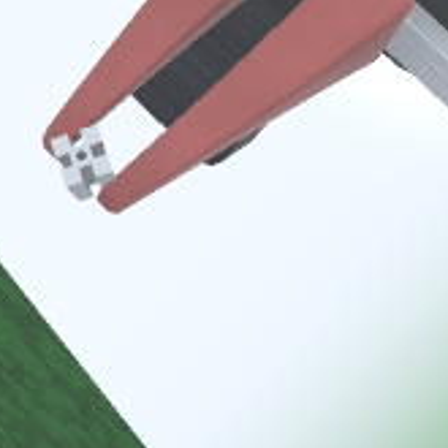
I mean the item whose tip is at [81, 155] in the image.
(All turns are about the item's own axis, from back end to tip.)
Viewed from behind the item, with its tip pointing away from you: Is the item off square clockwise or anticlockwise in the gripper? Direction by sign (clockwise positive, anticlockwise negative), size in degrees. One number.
-26.2

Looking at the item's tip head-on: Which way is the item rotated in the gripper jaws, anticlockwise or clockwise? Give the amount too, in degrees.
Clockwise, 26.2 degrees

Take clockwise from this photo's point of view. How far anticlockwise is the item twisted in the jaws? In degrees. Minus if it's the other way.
-26.2

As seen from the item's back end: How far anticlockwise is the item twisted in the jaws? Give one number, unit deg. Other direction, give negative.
26.2
